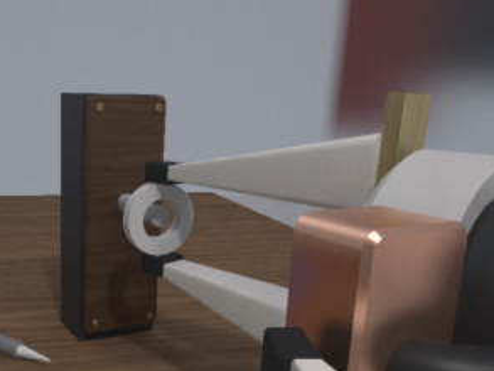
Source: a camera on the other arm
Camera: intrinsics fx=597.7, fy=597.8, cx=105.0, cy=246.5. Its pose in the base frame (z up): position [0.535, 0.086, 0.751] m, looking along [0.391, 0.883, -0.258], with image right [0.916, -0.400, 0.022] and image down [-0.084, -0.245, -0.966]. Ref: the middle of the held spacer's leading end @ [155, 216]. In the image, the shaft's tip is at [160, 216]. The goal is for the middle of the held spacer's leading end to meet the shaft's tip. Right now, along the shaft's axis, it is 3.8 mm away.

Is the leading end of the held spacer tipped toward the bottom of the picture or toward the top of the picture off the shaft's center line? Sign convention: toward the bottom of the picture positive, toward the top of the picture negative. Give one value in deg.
0

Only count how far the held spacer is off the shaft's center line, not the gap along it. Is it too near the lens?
Yes

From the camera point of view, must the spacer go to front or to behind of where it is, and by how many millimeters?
To behind, 4.6 mm

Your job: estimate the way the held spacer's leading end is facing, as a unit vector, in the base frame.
[0.00, 1.00, 0.00]

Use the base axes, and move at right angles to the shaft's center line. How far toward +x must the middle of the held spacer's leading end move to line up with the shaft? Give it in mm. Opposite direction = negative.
4.6

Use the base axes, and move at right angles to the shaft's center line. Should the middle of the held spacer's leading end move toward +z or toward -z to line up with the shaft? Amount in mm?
1.0 mm -z

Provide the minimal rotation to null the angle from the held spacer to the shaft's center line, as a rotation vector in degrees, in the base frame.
[0, 0, 0]

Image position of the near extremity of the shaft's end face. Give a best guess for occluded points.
[152, 213]

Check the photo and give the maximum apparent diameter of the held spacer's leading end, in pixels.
72

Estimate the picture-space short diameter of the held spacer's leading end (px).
61

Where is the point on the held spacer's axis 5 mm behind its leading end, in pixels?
[160, 219]

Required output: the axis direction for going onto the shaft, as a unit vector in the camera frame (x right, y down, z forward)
[-0.40, -0.25, 0.88]

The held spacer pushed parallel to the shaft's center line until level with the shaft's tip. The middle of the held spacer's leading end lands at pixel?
[151, 215]

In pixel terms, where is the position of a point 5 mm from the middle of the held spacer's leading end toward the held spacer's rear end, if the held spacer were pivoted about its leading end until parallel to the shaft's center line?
[160, 219]

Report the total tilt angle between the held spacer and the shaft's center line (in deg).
0
